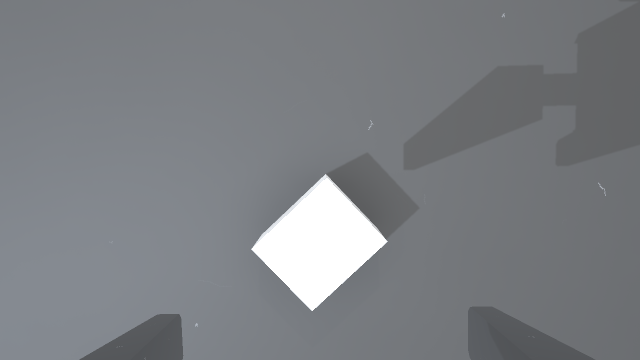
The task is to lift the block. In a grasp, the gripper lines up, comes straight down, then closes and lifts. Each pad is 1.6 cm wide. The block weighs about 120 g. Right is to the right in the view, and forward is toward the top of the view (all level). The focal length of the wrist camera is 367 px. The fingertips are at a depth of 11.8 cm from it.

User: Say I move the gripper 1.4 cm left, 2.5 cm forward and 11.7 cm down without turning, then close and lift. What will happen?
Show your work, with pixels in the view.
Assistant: Open fingertips: [227, 207] and [372, 203]
Their height above the table: 3.0 cm
Way in: clear.
The fingers overlap it by 1.1 cm from their tips.
They meet a corner or a slope.
That's too steep for friction to hold.
Answer: It slips out as the fingers close.
